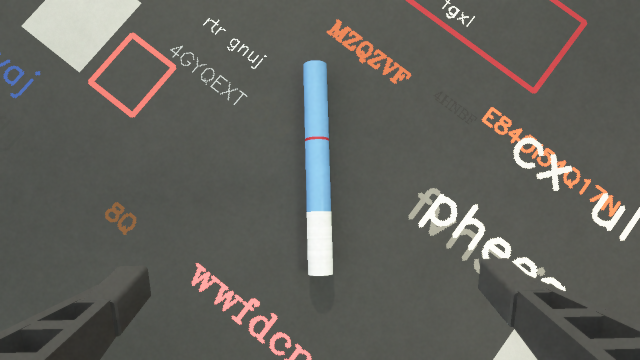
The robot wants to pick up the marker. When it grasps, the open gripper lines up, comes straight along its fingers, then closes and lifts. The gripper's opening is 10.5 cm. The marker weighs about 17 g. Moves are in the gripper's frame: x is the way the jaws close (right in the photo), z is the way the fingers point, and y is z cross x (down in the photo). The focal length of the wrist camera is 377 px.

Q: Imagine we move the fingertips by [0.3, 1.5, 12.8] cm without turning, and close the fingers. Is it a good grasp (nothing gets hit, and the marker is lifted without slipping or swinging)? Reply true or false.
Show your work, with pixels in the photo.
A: Open fingertips: [238, 204] and [398, 201]
Their height above the table: 0.8 cm
Way in: clear.
The fingers overlap it by 1.1 cm from their tips.
Width at the pads: 1.5 cm
Once gripped, the pads press on it head-on.
Weight: about 17 g
Center of mass: [317, 167]
The pads can hold that.
Answer: true

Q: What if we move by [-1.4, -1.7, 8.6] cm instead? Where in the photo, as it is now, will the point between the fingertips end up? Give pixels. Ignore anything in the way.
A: [286, 169]

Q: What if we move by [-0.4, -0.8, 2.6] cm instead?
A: [303, 226]
